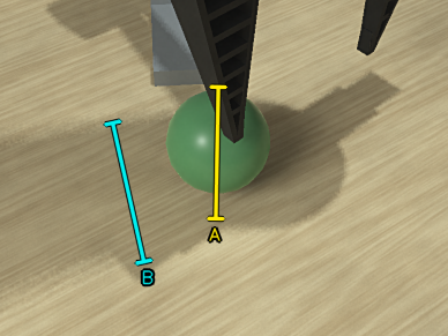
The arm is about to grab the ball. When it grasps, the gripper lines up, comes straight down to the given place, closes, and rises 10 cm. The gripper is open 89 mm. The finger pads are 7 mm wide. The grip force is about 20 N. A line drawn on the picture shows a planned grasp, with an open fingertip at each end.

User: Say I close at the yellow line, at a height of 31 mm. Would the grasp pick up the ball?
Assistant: Yes
